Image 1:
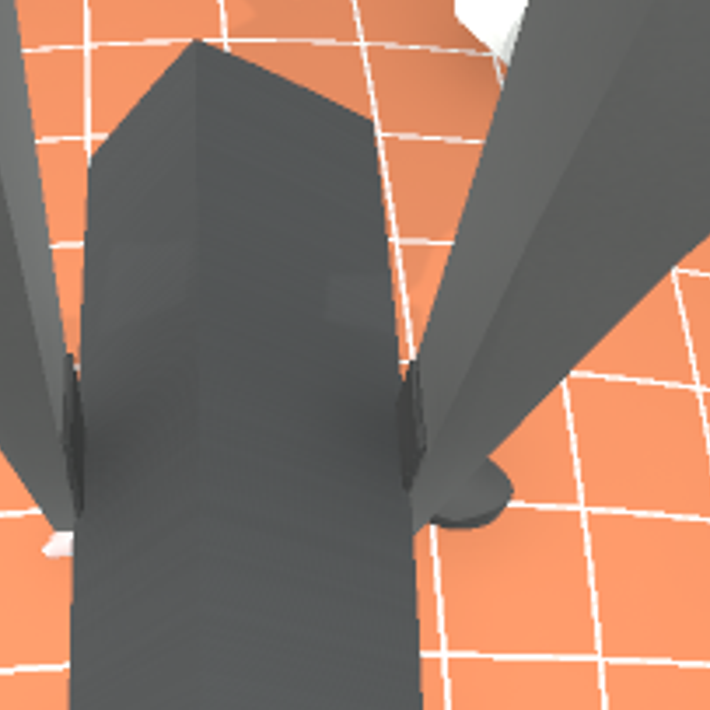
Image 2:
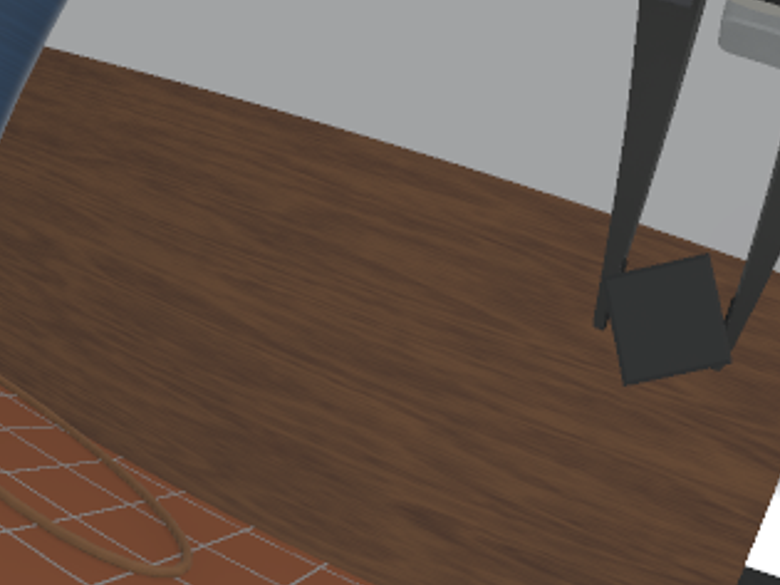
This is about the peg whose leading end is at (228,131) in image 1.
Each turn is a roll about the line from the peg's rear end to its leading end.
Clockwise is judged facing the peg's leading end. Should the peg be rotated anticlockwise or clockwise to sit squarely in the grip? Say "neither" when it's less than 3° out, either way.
Clockwise
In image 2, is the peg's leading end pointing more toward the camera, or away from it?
Toward
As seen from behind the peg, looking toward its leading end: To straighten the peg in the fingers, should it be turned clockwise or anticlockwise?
Anticlockwise
